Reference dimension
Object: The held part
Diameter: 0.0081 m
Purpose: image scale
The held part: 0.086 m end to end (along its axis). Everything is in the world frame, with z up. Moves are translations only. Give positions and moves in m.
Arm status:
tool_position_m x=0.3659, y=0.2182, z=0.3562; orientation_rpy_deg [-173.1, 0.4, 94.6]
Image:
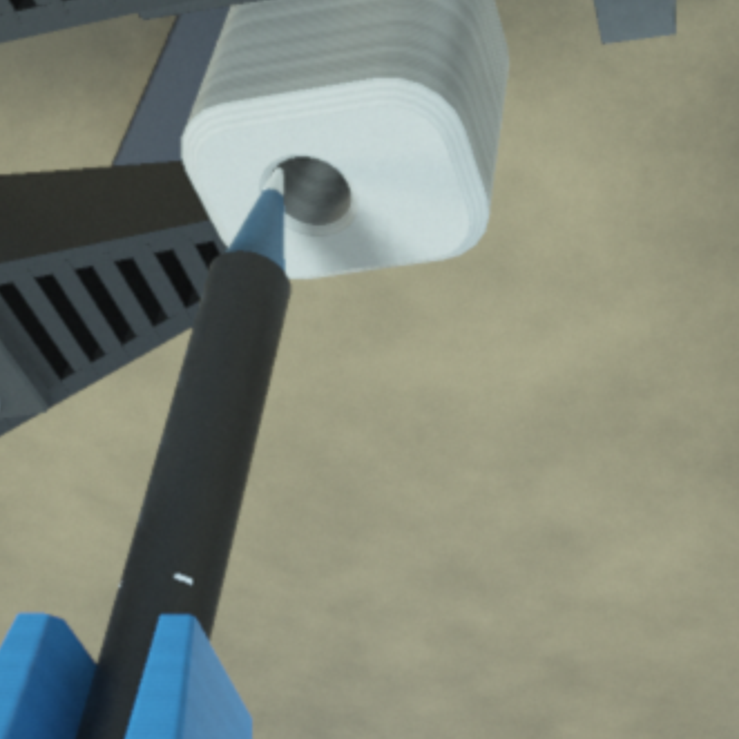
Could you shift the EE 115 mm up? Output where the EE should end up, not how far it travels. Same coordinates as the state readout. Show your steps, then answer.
Now at x=0.3659, y=0.2182, z=0.3562
Move by x=0.0000, y=0.0000, z=0.1150
x: 0.3659 + 0.0000 = 0.3659
y: 0.2182 + 0.0000 = 0.2182
z: 0.3562 + 0.1150 = 0.4712
Answer: x=0.3659, y=0.2182, z=0.4712
